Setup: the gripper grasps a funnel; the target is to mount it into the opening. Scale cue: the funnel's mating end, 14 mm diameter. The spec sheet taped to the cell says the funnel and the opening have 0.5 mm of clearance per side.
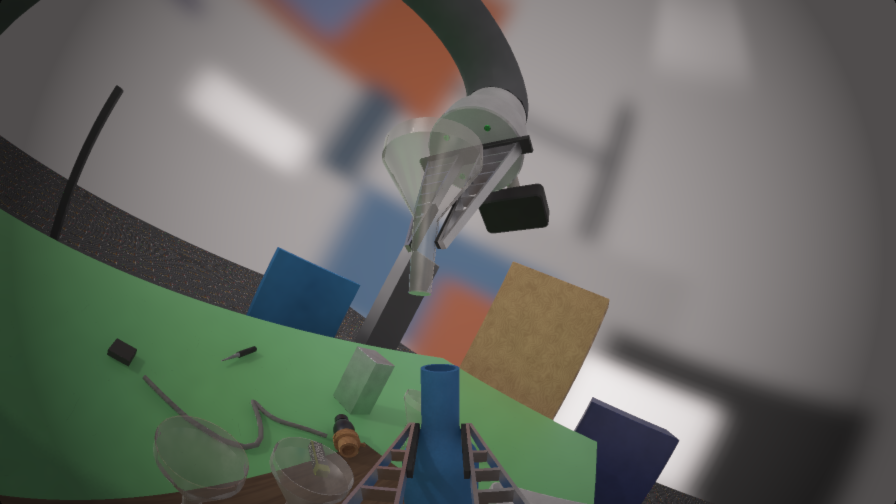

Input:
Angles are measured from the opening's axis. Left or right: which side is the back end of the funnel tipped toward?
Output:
Right
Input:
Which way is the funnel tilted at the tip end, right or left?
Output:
Left
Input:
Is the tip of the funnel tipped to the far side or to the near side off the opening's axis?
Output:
Near side
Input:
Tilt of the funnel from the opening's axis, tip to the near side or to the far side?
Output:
Near side
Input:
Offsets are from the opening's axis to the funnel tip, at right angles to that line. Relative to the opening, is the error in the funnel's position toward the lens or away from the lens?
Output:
Away from the lens
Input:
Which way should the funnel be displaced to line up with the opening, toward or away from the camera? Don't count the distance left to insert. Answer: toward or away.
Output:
toward
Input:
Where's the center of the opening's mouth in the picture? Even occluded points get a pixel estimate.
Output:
(440, 367)
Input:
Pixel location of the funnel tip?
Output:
(419, 293)
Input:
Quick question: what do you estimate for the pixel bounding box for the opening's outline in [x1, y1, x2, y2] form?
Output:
[424, 364, 455, 371]
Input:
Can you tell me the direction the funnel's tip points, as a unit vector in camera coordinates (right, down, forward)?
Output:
[-0.06, 0.95, -0.31]
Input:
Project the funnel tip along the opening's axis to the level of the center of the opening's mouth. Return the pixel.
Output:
(419, 364)
